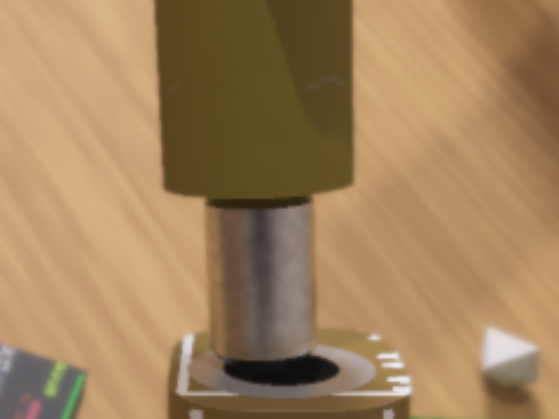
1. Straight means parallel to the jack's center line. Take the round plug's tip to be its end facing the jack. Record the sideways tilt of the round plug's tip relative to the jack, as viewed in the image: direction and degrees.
Right, 2°
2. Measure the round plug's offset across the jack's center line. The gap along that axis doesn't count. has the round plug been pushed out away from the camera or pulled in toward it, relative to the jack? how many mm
pushed out away from the camera, 1.4 mm
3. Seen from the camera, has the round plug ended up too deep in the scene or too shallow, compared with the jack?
Too deep
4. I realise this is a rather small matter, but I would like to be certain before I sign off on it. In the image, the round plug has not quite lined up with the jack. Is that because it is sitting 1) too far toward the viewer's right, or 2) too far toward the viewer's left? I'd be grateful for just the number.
2
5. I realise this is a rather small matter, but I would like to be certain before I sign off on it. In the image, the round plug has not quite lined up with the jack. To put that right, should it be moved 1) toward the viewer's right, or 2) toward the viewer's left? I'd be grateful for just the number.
1
